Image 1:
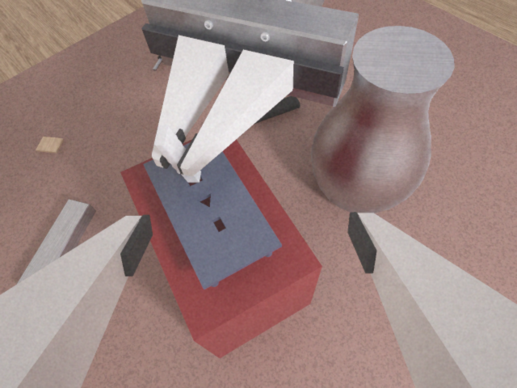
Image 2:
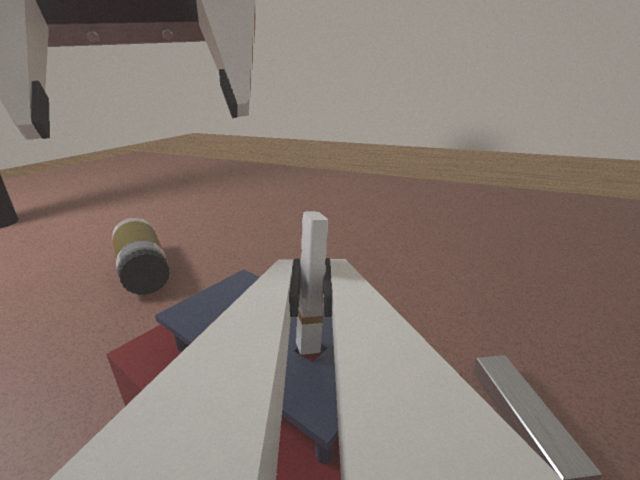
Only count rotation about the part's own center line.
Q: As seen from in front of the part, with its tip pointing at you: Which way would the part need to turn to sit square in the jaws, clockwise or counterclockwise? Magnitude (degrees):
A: counterclockwise, 16°
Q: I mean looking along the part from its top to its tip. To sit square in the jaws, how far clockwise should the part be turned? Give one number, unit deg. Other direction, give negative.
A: +16
